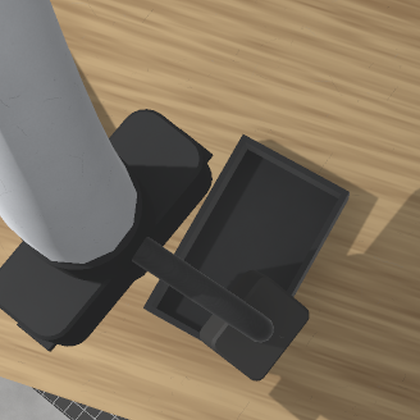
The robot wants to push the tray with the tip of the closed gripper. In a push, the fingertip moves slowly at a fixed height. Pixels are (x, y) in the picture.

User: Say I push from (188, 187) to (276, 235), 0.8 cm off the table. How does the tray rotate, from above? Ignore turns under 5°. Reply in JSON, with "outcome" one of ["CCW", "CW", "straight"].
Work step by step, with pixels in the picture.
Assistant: In the picture, it goes mostly right.
The center of mass is at (248, 253).
The push's line passes above the center of mass.
Pushing right, above the center of mass, turns it clockwise.
Answer: {"outcome": "CW"}
